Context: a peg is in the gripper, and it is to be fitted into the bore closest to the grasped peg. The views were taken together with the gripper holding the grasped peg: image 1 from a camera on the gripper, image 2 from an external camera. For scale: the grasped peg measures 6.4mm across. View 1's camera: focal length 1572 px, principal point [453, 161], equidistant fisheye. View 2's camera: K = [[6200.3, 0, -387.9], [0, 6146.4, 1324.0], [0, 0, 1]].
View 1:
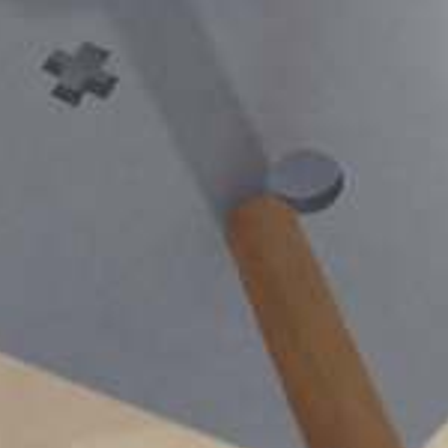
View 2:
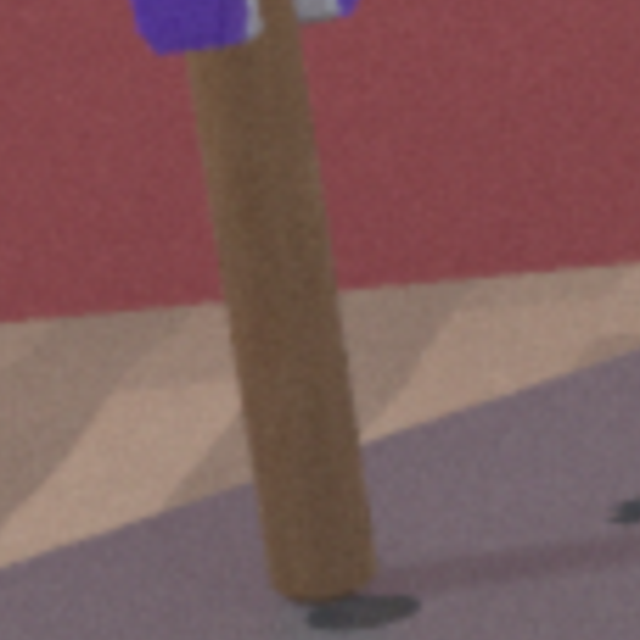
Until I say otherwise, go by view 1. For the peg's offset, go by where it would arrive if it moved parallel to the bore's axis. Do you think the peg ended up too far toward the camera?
No
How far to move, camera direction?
3.3 mm toward the camera.
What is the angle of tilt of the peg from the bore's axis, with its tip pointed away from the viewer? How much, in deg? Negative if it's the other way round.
+2
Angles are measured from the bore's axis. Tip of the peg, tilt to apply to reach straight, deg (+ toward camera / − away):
2°
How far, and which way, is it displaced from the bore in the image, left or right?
4.3 mm left
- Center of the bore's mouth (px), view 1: [304, 182]
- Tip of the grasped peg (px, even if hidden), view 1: [259, 224]
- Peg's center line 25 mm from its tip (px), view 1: [337, 409]
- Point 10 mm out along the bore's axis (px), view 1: [315, 255]
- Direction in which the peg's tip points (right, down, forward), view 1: [-0.32, -0.51, 0.80]
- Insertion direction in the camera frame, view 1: [-0.16, -0.57, 0.80]
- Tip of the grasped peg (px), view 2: [325, 583]
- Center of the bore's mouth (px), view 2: [363, 612]
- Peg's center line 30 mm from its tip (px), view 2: [252, 109]
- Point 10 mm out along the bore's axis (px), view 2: [340, 447]
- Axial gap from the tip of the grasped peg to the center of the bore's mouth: 0.6 mm
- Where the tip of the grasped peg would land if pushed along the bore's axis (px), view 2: [326, 593]
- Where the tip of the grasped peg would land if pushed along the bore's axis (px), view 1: [259, 220]
